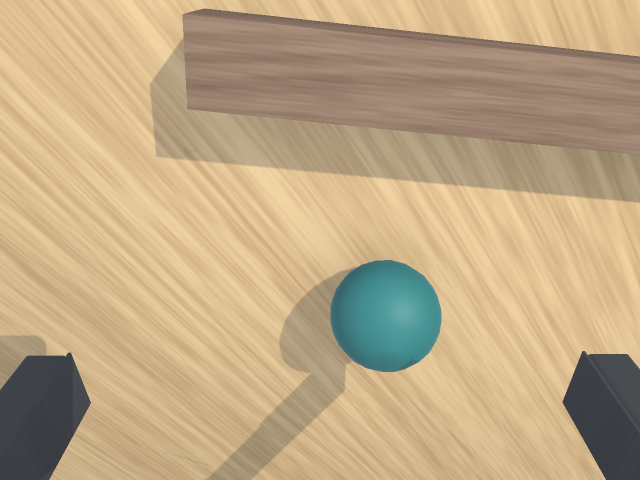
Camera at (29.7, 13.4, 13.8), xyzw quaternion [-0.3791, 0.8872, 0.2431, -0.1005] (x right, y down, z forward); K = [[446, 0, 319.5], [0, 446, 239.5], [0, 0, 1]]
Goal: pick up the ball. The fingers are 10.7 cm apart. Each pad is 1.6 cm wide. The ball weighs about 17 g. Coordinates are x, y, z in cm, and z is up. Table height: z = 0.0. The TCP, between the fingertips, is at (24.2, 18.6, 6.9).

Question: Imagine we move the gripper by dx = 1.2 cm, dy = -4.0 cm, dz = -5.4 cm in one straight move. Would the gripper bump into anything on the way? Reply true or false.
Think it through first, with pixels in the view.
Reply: Path of the gripper's tip: (325, 378) to (398, 138)
Height above the table: 6.9 cm to 1.5 cm
After 6.1 cm, a finger hits the mallet at (593, 149).
Answer: true

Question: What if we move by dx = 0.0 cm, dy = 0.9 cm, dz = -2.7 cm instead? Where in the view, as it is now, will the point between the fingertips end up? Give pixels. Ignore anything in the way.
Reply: (301, 319)

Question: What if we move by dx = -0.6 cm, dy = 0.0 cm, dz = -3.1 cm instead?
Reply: (338, 303)

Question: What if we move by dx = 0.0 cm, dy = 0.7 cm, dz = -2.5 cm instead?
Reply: (305, 319)

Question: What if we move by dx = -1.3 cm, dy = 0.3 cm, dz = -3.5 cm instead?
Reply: (347, 315)
